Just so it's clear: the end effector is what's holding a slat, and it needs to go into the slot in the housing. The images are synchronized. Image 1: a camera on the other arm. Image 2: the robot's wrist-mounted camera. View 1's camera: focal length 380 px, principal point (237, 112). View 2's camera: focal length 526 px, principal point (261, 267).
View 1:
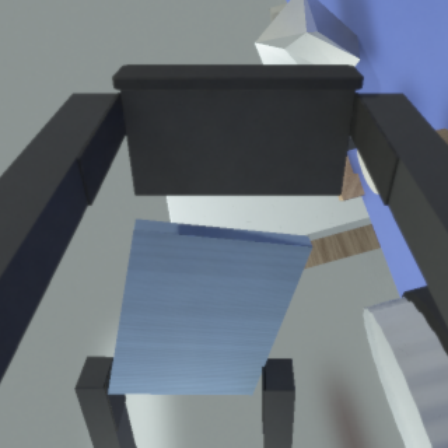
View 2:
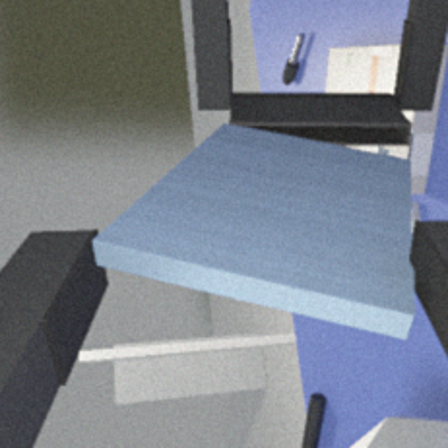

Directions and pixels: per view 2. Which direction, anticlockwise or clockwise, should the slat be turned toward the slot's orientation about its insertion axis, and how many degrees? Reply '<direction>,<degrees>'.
anticlockwise,7

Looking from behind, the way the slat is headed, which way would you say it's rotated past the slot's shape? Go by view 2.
Clockwise.

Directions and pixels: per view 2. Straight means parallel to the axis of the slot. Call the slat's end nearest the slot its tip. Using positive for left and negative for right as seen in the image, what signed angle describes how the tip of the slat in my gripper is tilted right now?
-12°

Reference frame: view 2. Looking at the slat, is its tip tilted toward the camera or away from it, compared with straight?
away

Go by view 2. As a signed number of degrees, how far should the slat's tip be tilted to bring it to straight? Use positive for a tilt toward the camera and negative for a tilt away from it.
+5°

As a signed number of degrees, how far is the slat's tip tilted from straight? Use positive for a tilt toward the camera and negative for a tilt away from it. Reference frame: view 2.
-5°

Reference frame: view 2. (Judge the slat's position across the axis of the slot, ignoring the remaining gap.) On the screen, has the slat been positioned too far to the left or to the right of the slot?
It has been positioned too far to the left.

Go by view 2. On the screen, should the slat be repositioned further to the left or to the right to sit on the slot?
It should be repositioned further to the right.

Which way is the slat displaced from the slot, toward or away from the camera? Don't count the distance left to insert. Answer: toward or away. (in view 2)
toward

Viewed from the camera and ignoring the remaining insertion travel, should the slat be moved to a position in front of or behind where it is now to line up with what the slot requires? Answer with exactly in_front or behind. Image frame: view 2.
behind

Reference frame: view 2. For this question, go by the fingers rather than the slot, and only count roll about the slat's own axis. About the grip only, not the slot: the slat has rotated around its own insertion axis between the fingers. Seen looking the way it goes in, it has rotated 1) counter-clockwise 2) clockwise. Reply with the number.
2

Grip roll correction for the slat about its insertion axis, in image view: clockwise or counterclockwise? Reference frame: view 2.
counterclockwise
